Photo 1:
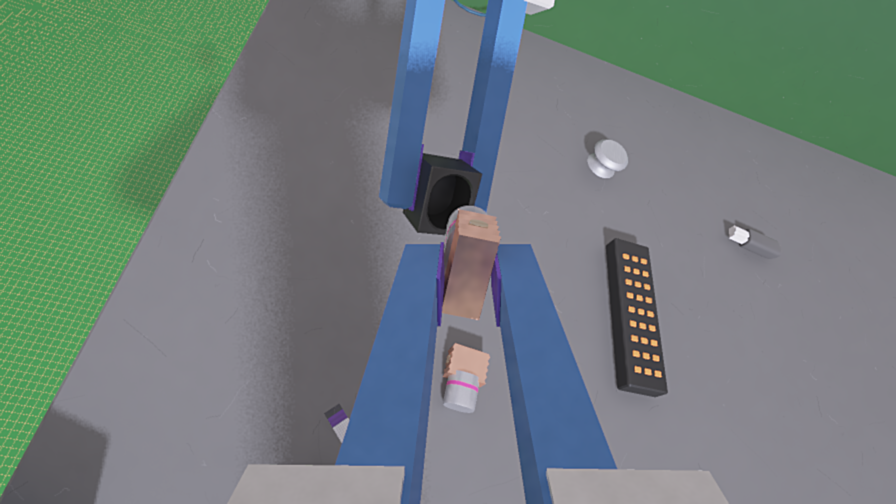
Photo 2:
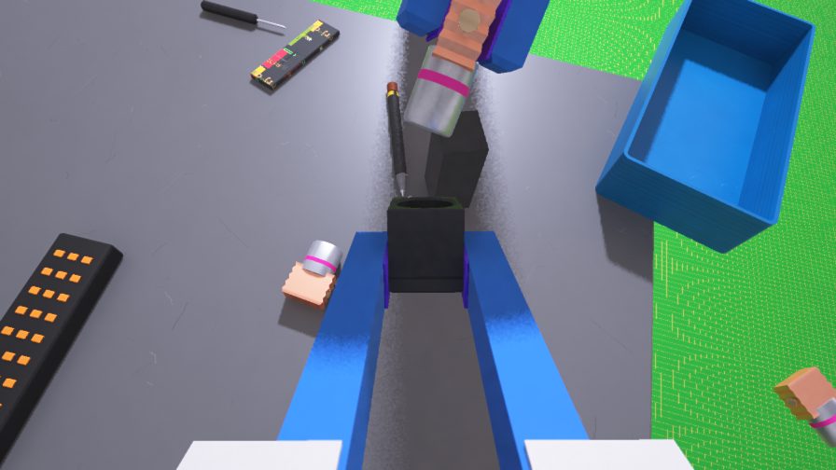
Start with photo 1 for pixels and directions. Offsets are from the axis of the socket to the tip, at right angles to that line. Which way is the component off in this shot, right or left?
It's off to the left.
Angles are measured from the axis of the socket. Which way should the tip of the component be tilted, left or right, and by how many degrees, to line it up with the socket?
Left, 21 degrees
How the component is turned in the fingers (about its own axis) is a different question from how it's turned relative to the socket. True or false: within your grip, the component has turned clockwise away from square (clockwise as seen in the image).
True
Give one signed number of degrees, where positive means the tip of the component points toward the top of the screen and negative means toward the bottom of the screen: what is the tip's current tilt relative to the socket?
-5
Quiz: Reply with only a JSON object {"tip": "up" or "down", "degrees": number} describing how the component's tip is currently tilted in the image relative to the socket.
{"tip": "down", "degrees": 5}
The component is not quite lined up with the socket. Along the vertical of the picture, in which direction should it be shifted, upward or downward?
Upward
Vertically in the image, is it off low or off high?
Low
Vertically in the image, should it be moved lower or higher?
Higher
